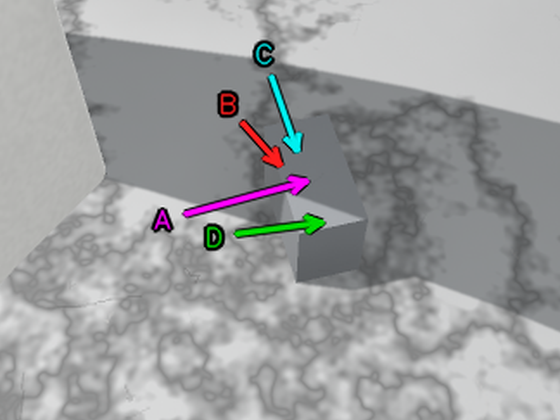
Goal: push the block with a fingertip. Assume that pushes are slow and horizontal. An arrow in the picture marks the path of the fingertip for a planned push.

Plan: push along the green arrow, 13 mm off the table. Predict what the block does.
It slides, and turns counterclockwise by about 40° (seen from above).
